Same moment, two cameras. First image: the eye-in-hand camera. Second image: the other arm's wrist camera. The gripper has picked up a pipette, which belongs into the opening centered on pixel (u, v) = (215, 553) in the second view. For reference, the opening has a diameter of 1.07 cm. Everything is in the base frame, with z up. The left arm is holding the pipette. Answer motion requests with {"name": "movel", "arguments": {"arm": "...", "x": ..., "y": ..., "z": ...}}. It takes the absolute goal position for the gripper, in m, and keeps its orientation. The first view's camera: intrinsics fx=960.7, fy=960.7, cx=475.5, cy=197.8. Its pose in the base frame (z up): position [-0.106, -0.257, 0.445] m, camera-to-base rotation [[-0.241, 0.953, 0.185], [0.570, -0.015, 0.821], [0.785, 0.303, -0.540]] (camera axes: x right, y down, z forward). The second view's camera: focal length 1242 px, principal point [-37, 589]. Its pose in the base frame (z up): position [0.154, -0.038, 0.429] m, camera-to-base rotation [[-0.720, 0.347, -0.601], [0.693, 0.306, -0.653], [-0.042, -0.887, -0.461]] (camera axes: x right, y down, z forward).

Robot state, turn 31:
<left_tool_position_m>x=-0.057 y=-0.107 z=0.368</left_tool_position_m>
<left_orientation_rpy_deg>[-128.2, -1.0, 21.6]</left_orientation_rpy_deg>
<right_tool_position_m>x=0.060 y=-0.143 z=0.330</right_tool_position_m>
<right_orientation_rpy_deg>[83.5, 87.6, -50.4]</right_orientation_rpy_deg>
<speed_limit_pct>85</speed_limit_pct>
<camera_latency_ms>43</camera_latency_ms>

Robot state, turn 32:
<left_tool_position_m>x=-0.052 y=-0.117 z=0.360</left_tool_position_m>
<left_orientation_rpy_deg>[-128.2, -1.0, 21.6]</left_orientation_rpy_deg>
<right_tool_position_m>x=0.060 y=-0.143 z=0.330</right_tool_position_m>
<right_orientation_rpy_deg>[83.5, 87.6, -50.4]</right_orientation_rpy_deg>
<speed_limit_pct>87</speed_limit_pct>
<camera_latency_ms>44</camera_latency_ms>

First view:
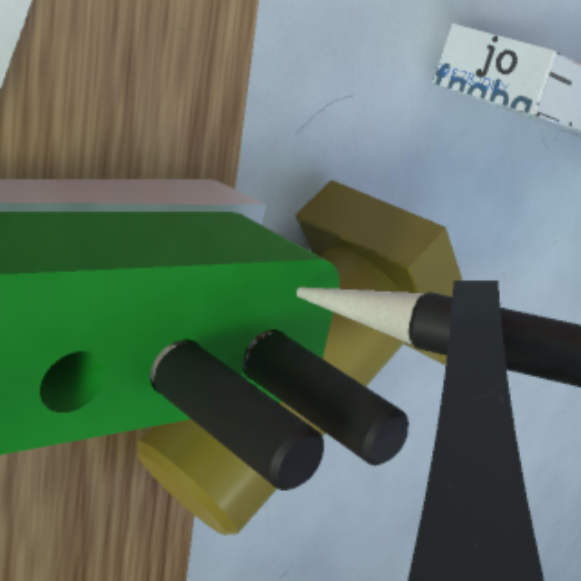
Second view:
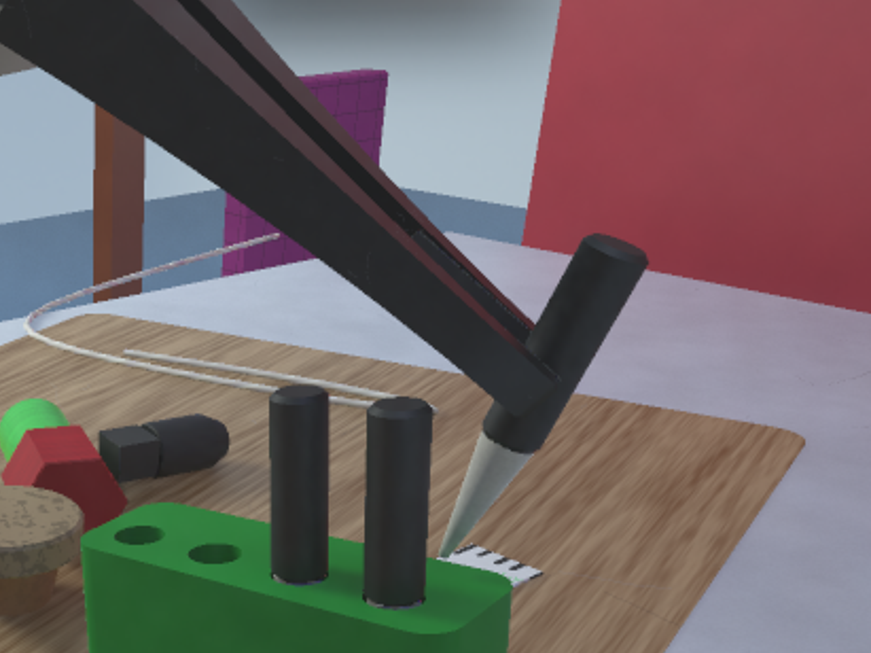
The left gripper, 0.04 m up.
{"name": "movel", "arguments": {"arm": "left", "x": -0.052, "y": -0.117, "z": 0.400}}
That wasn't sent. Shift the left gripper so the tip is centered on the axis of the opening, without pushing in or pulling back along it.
{"name": "movel", "arguments": {"arm": "left", "x": -0.038, "y": -0.157, "z": 0.356}}
